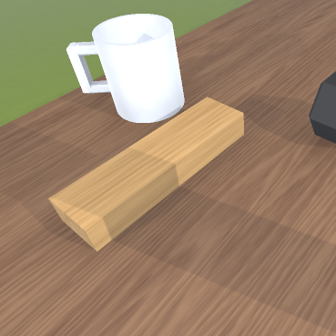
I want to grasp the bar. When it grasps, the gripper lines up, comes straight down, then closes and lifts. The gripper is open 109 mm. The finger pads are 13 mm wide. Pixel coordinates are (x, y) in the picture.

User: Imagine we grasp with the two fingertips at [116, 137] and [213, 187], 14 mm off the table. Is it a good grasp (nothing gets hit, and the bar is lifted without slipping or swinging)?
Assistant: Yes.
